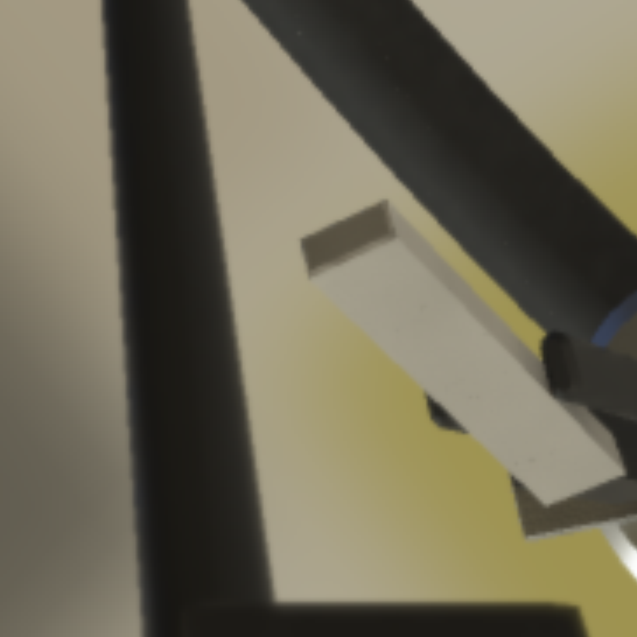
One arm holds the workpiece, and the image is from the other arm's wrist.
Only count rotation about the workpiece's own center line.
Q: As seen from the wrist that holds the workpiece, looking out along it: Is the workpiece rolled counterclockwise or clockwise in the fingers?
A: Clockwise
